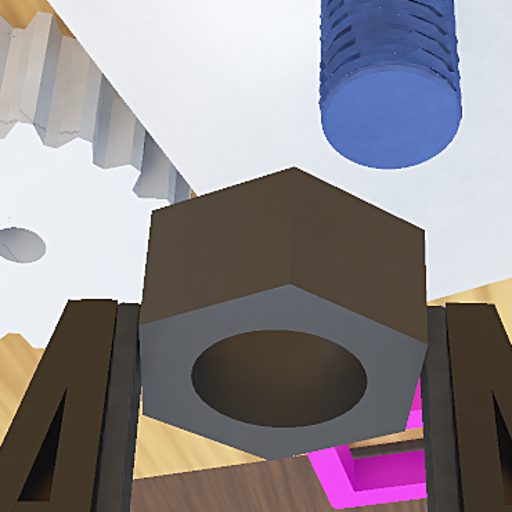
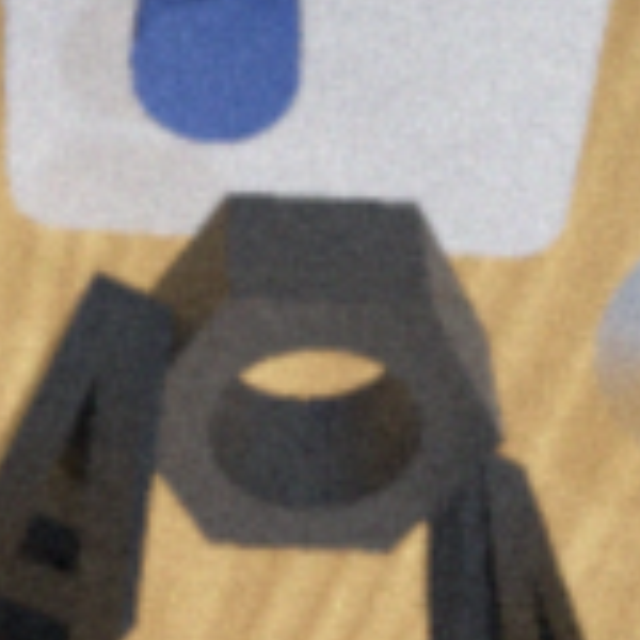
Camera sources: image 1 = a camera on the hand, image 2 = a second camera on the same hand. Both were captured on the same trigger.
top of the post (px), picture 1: (390, 122)
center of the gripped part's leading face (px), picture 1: (284, 266)
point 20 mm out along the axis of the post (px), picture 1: (397, 311)
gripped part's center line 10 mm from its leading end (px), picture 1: (279, 378)
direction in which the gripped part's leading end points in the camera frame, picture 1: [0.02, -0.85, 0.53]
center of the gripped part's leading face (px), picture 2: (309, 321)
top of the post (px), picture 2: (215, 78)
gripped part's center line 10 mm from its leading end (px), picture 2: (315, 432)
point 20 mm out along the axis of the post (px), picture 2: (204, 267)
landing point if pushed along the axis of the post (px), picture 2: (307, 152)
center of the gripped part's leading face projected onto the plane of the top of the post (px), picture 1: (288, 100)
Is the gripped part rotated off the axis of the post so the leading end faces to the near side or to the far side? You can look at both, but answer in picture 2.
far side
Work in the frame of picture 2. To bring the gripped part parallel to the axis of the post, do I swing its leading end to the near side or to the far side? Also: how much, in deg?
near side, 2°
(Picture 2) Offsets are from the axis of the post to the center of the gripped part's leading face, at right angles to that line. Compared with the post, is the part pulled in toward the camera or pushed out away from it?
Pushed out
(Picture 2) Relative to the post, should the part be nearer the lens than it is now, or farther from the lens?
Nearer
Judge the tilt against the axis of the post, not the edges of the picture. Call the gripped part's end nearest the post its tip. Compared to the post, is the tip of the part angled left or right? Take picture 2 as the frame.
Left.
